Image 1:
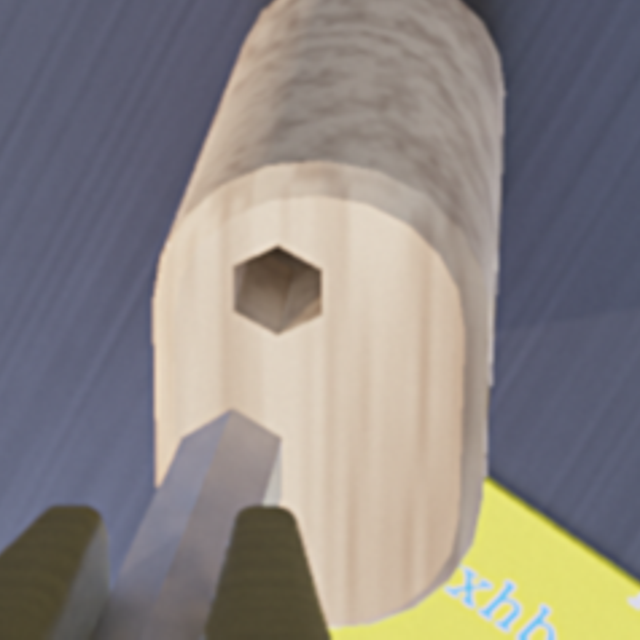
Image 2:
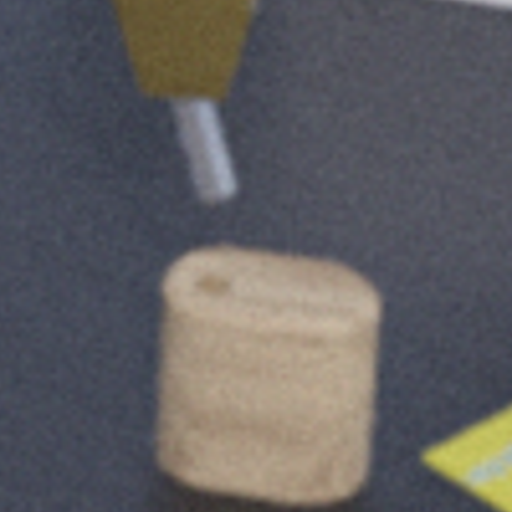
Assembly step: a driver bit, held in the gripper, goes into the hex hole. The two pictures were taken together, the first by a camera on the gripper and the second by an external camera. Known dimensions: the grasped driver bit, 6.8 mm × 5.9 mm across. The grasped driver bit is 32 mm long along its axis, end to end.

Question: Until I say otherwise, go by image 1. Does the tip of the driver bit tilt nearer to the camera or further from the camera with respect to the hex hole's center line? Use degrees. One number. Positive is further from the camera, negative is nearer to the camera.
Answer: +18
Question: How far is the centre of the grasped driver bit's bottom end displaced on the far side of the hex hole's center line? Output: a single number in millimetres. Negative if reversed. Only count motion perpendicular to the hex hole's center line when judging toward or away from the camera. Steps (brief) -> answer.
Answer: Image 1: tip at (232, 464), hex hole at (277, 290)
Image 2: tip at (216, 194), hex hole at (212, 284)
Let g be the gap along the axis, d the offset away from image 1's camera, and s the offset to the right in image 1
s ≈ 0.1 mm
In image 1 it looks 9.9 mm out along the axis: 0.56 g + 0.83 d = 9.9
In image 2 it looks 15.4 mm out along the axis: 0.85 g - 0.2 d + 0.48 s = 15.4
Solving: g = 18.0 mm, d = -0.2 mm
So: -0.2
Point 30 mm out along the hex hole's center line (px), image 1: (190, 618)
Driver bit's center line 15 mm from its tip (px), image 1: (193, 573)
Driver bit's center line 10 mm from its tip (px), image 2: (202, 142)
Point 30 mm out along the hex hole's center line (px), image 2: (220, 132)
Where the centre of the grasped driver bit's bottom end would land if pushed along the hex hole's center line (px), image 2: (212, 284)
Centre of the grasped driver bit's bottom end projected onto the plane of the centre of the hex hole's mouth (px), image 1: (278, 290)
